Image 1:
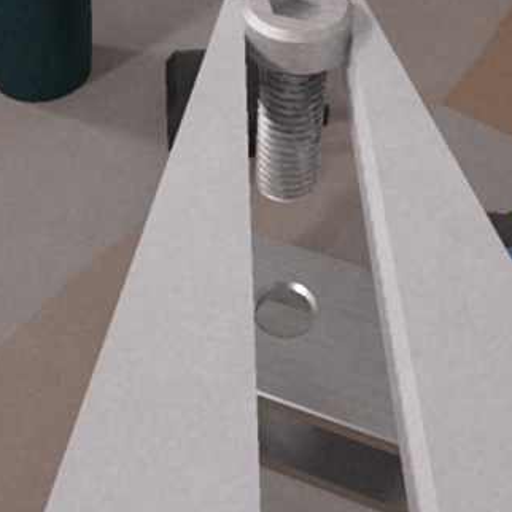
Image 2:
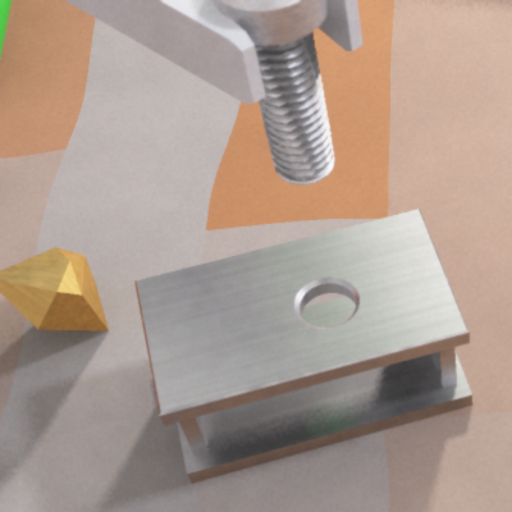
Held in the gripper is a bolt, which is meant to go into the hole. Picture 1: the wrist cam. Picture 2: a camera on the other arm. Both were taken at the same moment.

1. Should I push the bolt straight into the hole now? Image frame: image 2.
Not yet. Move the bolt 1.1 mm left and 0.5 mm towards the camera. Then guide it straight in.
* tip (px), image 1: [286, 181]
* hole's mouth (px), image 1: [284, 308]
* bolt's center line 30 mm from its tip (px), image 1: [295, 36]
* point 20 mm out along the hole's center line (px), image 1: [289, 238]
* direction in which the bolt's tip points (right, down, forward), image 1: [0.00, 0.78, 0.62]
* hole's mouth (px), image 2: [327, 302]
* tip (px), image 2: [304, 164]
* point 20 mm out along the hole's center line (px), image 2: [311, 229]
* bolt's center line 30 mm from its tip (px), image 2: [272, 6]
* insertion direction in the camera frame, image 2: [0.04, 0.57, 0.82]
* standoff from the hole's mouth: 34.4 mm
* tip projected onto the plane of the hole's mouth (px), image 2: [332, 299]
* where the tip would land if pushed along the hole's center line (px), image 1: [277, 308]
